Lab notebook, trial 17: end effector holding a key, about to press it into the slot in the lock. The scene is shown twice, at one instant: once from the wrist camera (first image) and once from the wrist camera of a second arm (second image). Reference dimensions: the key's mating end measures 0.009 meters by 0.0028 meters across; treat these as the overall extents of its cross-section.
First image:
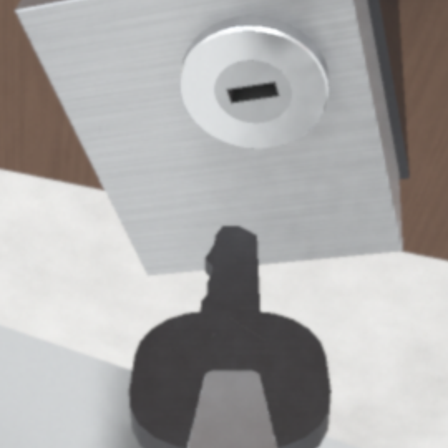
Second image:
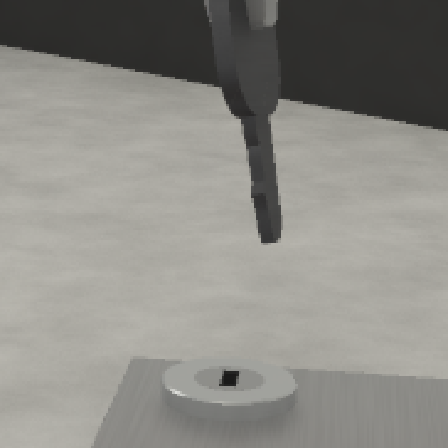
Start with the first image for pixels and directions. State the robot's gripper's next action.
Tilt the key's tail end 5° left and 14° away from the camera, pivoting on its tip. Twist it 15° counterclockwise, as seen from its tail end. Move the key 7.8 mm towards the camera. Then push it straight in.
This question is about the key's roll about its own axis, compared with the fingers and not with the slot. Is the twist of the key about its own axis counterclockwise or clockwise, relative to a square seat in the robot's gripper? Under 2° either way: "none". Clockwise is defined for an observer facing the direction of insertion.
none
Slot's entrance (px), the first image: (252, 92)
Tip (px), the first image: (230, 232)
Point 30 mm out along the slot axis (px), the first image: (235, 201)
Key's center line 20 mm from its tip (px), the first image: (230, 305)
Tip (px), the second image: (270, 242)
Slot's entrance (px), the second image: (229, 378)
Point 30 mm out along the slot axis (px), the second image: (235, 235)
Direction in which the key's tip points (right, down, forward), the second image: [0.13, 0.95, 0.30]
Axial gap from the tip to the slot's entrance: 29.7 mm
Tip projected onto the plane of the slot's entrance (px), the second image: (262, 385)
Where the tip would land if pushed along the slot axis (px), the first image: (247, 123)
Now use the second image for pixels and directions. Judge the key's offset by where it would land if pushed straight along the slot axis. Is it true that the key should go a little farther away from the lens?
Yes
